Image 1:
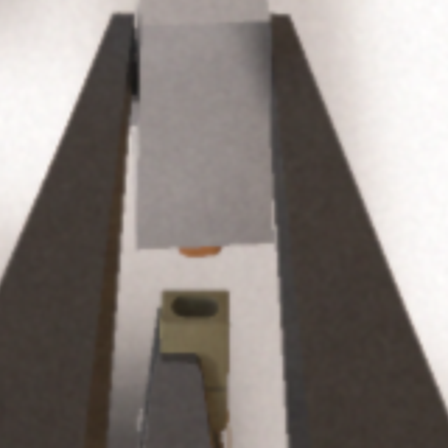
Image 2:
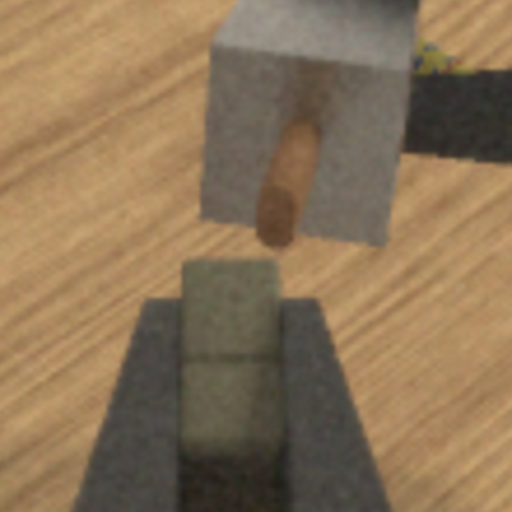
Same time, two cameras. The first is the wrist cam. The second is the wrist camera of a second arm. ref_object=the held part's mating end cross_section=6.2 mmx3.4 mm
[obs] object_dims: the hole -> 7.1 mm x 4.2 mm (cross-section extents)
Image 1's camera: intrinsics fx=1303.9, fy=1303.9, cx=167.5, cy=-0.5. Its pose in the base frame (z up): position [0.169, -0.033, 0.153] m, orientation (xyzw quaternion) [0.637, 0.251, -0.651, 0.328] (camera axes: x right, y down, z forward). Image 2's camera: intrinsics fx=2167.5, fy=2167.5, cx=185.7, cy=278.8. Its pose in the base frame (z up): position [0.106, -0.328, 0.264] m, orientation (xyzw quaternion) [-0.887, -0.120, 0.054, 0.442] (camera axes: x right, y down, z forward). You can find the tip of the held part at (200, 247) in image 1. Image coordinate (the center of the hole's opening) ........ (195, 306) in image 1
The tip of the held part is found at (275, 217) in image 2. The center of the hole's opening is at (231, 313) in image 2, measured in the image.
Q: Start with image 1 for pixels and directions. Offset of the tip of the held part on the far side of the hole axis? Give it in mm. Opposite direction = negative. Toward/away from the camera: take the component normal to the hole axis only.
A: -3.7

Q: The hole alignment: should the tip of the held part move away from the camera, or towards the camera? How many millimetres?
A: 3.7 mm away

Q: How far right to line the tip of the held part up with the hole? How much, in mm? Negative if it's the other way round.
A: -0.6

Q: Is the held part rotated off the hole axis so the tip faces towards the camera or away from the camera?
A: Away

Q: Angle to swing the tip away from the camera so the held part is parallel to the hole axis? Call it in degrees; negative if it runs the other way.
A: -11
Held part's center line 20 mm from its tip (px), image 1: (200, 155)
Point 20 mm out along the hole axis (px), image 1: (196, 204)
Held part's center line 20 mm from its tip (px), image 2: (313, 108)
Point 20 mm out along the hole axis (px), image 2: (230, 185)
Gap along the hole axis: 15.6 mm
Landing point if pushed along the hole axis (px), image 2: (280, 320)
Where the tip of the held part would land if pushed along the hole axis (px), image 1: (199, 325)
